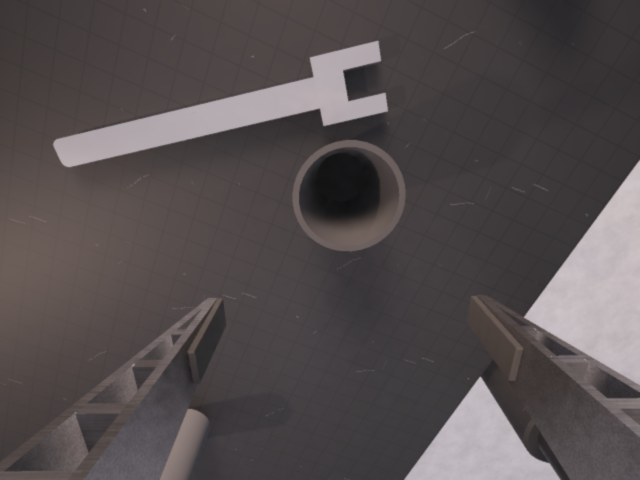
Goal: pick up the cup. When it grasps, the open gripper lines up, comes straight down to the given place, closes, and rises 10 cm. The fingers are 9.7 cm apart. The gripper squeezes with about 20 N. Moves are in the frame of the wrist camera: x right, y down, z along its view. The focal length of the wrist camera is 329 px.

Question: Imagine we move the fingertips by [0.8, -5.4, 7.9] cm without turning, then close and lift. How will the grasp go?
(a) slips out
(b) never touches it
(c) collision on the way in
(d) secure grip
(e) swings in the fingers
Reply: d

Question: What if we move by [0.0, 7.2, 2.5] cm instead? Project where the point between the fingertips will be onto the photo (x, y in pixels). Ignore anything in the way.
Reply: [342, 450]

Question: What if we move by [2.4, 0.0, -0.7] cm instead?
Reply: [412, 314]

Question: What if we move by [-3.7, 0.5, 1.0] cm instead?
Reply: [258, 316]
